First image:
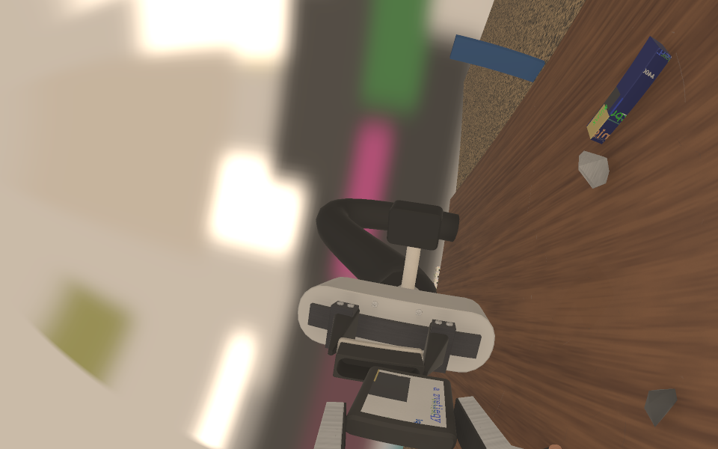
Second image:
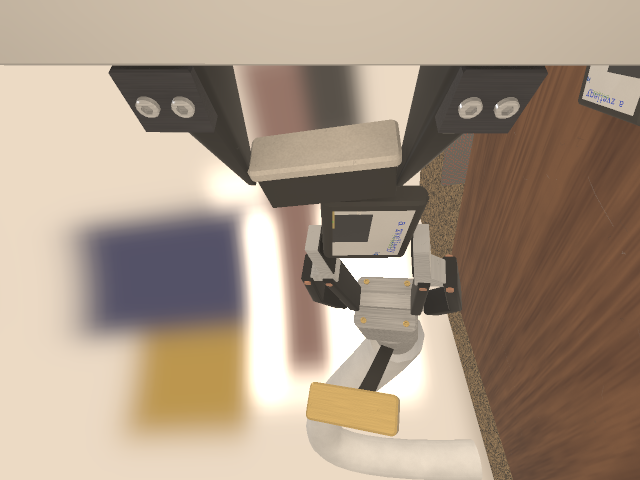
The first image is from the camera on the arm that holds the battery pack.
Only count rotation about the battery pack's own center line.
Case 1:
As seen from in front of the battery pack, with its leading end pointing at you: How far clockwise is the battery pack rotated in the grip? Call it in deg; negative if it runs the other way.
-8
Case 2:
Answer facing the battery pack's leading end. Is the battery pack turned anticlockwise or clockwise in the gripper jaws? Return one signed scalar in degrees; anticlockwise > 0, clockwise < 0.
+8
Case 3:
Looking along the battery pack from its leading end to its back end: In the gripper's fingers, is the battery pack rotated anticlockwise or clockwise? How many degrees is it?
anticlockwise, 8°
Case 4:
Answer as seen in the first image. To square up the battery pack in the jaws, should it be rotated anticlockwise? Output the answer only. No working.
yes
